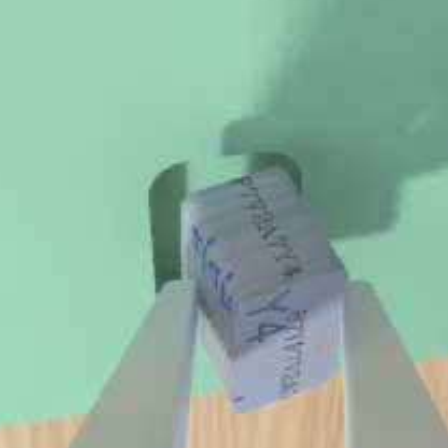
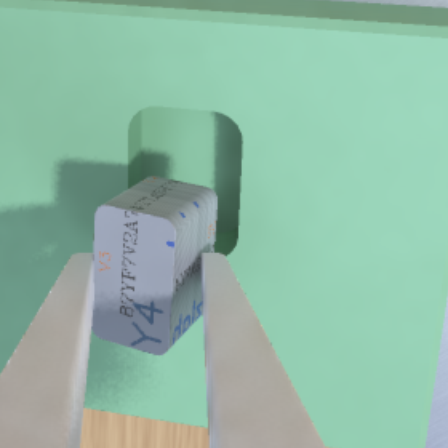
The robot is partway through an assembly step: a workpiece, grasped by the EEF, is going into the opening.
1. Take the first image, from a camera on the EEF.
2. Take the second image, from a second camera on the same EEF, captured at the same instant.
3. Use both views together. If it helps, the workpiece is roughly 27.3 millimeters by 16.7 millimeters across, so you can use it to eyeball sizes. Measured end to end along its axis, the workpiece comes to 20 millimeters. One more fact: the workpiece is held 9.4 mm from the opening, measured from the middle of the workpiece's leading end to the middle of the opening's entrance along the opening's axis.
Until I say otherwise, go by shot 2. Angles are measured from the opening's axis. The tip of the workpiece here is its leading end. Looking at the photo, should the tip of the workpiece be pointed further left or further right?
It should be pointed further left.

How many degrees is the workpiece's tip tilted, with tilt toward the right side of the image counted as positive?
15°

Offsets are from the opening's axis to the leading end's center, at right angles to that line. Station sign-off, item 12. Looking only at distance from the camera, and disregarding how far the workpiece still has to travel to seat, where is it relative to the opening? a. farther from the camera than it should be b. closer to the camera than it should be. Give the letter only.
a

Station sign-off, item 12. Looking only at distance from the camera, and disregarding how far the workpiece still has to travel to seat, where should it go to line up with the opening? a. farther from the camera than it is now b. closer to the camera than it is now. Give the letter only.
b

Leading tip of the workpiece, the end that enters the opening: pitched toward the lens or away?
Away

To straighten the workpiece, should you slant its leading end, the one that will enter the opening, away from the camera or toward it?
toward
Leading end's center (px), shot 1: (232, 239)
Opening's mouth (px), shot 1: (227, 240)
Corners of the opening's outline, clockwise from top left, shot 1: (145, 166), (302, 146), (298, 305), (158, 326)
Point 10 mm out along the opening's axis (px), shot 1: (237, 283)
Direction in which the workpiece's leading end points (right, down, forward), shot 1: [-0.42, -0.62, 0.66]
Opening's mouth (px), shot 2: (183, 185)
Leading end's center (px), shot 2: (176, 243)
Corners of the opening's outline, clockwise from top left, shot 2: (128, 103), (244, 114), (237, 263), (128, 249)
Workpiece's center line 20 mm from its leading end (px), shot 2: (132, 279)
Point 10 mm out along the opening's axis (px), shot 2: (174, 206)
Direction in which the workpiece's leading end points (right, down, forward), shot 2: [0.42, -0.18, 0.89]
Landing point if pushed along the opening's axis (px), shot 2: (185, 222)
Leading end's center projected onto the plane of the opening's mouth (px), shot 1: (222, 199)

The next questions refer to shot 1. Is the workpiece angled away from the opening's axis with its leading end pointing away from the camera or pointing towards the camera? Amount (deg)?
Towards, 10 deg

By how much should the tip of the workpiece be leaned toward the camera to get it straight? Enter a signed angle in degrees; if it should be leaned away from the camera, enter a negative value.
-10°
